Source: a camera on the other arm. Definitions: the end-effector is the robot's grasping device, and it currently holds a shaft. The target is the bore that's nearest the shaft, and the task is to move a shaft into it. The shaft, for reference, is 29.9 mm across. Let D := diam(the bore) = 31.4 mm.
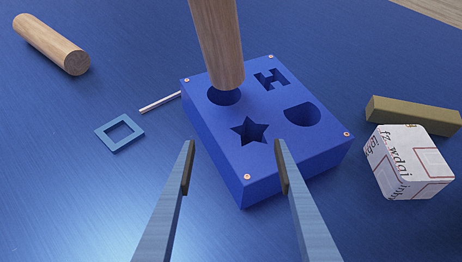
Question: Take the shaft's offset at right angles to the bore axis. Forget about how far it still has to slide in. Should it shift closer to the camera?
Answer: No
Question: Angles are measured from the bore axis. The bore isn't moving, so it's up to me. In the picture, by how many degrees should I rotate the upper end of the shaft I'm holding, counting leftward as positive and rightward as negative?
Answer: -10.2°
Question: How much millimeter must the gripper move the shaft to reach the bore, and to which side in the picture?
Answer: 2.4 mm to the left
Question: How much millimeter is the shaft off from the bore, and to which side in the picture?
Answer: 2.4 mm to the right
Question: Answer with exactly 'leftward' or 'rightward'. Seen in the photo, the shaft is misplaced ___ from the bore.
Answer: rightward
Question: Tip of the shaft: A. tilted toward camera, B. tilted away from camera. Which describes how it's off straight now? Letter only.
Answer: B
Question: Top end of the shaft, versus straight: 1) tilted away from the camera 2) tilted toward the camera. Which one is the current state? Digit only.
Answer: 2
